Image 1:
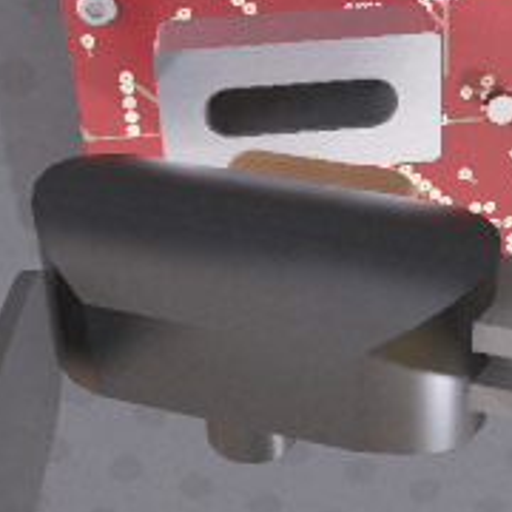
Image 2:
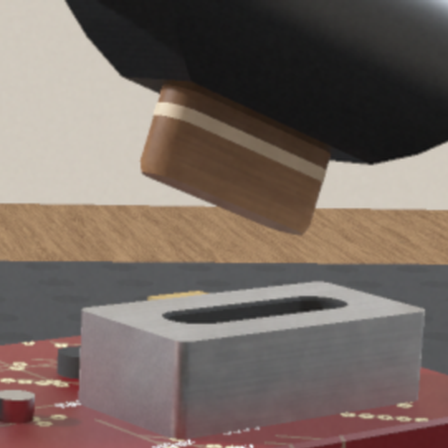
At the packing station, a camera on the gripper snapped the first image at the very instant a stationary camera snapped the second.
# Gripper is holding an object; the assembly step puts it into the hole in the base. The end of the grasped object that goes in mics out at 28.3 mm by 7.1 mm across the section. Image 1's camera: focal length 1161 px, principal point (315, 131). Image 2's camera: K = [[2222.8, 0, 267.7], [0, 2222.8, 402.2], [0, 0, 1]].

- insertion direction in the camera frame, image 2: [-0.06, 0.97, 0.25]

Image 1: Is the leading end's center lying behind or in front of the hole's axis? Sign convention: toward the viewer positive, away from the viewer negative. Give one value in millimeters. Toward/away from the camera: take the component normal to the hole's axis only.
-5.3

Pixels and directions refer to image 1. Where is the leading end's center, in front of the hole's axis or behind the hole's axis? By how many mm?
behind, 5.3 mm

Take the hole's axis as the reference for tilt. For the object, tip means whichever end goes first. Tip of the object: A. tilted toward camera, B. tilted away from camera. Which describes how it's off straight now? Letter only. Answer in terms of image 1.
A

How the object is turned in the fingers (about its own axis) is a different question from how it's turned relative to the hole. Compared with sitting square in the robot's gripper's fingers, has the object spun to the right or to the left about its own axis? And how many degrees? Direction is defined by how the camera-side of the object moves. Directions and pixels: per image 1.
left, 1 degree

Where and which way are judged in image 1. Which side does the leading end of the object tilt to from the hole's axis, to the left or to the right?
right

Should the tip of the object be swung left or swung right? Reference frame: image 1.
It should be swung left.
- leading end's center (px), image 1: (324, 179)

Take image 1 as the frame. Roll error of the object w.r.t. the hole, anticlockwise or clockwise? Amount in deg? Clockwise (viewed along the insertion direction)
clockwise, 2 degrees

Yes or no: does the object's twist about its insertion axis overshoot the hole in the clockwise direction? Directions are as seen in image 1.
Yes
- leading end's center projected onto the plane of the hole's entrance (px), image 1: (318, 136)
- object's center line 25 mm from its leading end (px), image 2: (278, 23)

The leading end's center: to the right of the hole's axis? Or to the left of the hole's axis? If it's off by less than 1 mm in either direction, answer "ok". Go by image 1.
right

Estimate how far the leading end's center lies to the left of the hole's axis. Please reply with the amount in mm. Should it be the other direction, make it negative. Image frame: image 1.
-2.0
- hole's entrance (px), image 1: (301, 107)
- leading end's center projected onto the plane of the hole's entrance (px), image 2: (218, 303)
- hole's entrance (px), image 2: (257, 309)
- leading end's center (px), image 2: (223, 204)
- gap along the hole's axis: 13.3 mm
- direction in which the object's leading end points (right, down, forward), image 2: [-0.28, 0.96, -0.05]
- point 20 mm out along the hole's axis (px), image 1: (309, 172)
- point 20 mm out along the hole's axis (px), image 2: (266, 158)

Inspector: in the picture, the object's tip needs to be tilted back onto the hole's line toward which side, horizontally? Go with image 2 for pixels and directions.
Right

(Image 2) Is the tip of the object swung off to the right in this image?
No.
